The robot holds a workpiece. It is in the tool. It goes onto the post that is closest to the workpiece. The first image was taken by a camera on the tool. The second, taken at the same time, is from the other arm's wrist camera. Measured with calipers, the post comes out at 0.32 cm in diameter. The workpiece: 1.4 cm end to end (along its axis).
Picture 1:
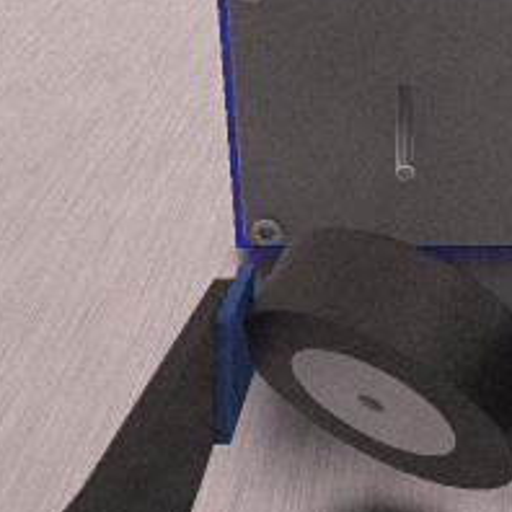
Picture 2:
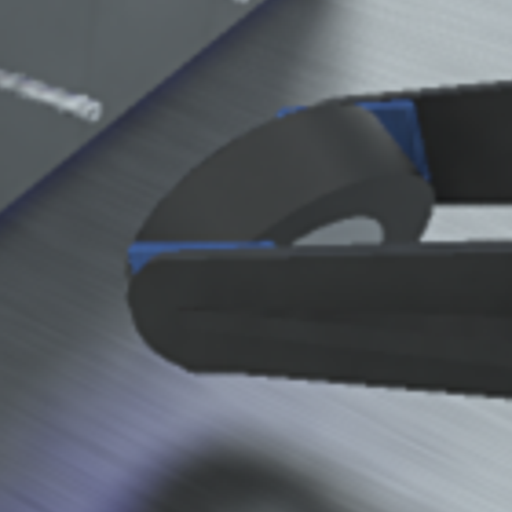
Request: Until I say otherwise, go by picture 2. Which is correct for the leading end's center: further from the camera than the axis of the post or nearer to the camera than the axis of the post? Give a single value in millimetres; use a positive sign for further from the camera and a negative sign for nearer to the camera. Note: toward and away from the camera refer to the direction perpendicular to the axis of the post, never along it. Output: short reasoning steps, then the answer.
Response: Picture 2: leading end at [251, 206], post at [96, 112]
Picture 1: leading end at [410, 316], post at [405, 174]
Let g be the gap along the axis, d the offset away from picture 2's camera, and s the offset downward in picture 2
s ≈ 5.5 mm
In picture 2 it looks 25.7 mm out along the axis: 0.9 g + 0.43 d - 0.01 s = 25.7
In picture 1 it looks 0.3 mm across the axis (right is positive): 0.81 d - 0.58 s = 0.3
Solving: g = 26.6 mm, d = 4.3 mm
Answer: 4.3
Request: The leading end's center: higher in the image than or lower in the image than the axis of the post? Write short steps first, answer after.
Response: Leading end at [251, 206], post at [96, 112]
Gap along the axis ≈ 26.5 mm
Pushed straight on, it lands at [95, 150]
Its miss has a component of 36.3 px toward the bottom of the picture
Scale that way ≈ 6.65 px/mm
Offset = 36.3 / 6.65 = 5.5 mm
Answer: lower
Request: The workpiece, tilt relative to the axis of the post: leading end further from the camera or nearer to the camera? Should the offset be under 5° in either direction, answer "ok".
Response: further
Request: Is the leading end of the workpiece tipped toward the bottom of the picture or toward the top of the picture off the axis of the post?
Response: up
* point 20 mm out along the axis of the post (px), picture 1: [407, 250]
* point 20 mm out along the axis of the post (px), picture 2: [214, 153]
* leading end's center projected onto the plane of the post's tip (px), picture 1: [407, 206]
